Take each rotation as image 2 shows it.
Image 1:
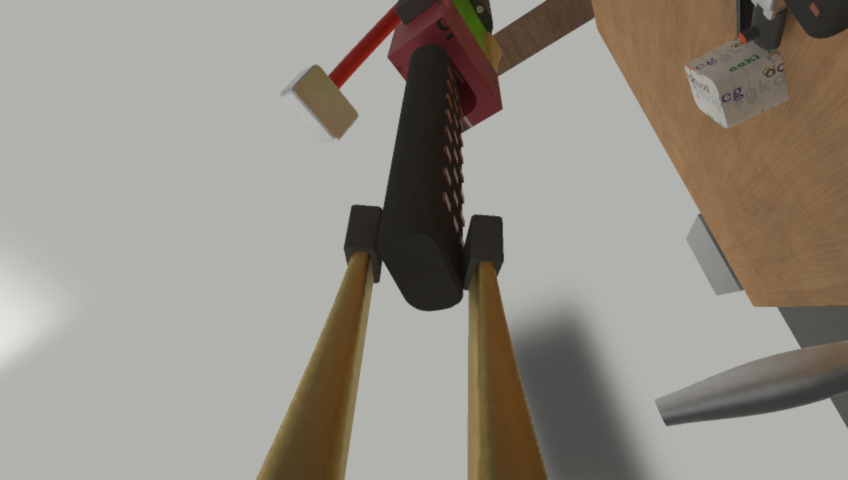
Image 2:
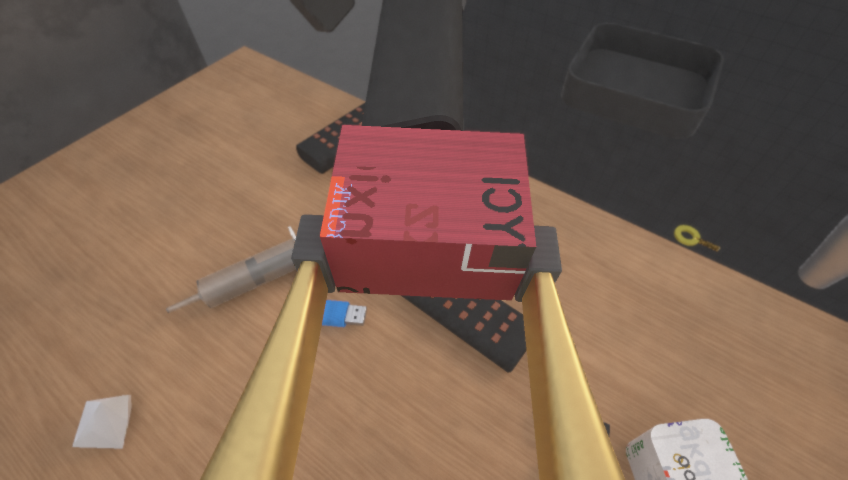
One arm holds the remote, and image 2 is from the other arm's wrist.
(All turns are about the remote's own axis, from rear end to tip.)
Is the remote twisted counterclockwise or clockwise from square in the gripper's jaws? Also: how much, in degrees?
22 degrees clockwise
